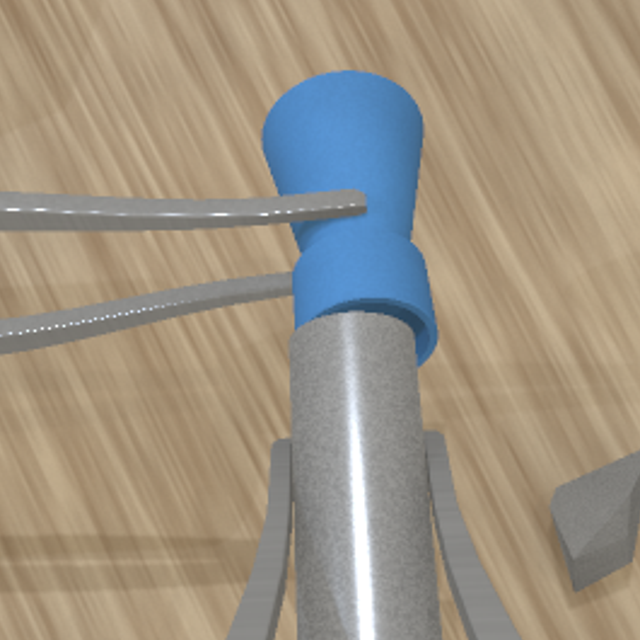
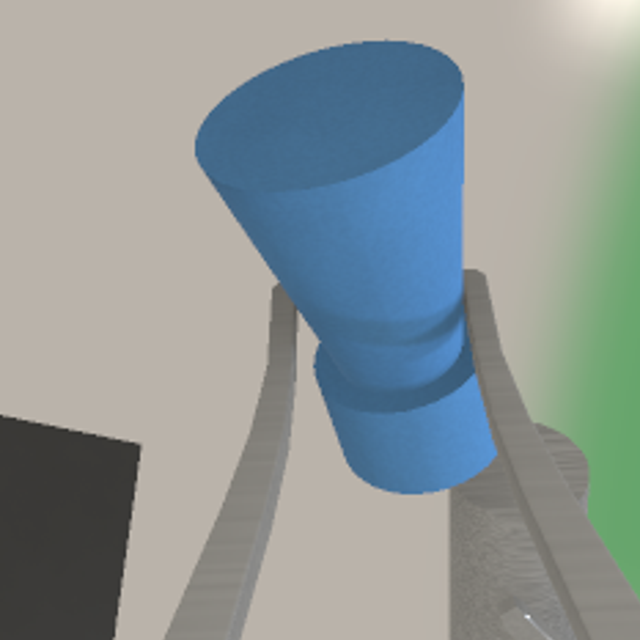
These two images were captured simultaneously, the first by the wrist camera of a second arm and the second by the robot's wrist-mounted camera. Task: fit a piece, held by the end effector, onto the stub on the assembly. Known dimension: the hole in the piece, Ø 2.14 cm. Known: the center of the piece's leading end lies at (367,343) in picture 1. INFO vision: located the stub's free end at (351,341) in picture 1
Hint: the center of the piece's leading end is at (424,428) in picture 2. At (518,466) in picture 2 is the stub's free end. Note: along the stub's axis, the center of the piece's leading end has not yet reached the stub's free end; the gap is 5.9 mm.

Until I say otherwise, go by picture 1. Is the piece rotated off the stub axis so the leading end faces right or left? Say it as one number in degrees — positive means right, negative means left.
2

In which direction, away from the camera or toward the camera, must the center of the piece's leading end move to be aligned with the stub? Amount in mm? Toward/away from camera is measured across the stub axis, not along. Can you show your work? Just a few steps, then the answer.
Picture 1: leading end at (367,343), stub at (351,341)
Picture 2: leading end at (424,428), stub at (518,466)
Let g be the gap along the axis, d the offset away from picture 1's camera, and s the offset to the right in picture 1
s ≈ 2.6 mm
In picture 1 it looks -0.5 mm out along the axis: 0.89 g - 0.45 d = -0.5
In picture 2 it looks -13.3 mm across the axis (right is positive): -0.98 d - 0.21 s = -13.3
Solving: g = 6.0 mm, d = 13.0 mm
Answer: 13.0 mm toward

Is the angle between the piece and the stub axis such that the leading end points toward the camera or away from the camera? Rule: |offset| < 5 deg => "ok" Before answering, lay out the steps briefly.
Leading end at (367,343)
50 mm back along its center line: (344,151)
If it were straight, that would be at (351,113)
The difference has a component of 33.2 px away from the camera
At about 3.16 px/mm, that's 33.2 / 3.16 = 10.5 mm
Its back end leans asin(10.5 / 50) = 12° that way, so its leading end points toward the camera
Answer: Toward

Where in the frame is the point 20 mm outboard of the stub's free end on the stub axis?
(344,234)

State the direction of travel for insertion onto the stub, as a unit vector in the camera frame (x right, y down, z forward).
[0.02, 0.88, -0.48]

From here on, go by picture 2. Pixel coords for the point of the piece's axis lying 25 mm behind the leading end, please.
(383,295)

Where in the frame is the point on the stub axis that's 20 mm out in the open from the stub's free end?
(522,356)

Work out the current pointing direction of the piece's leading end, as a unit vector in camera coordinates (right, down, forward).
[0.29, 0.82, 0.49]

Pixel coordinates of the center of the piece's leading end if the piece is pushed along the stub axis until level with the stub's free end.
(425,459)

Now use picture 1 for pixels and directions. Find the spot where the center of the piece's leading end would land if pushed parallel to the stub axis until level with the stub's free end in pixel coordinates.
(369,375)

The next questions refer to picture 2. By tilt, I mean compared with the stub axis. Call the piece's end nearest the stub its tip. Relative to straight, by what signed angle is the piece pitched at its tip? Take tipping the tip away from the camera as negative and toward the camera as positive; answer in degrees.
-4°

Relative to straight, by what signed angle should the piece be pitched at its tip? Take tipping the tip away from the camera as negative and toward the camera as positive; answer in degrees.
+4°
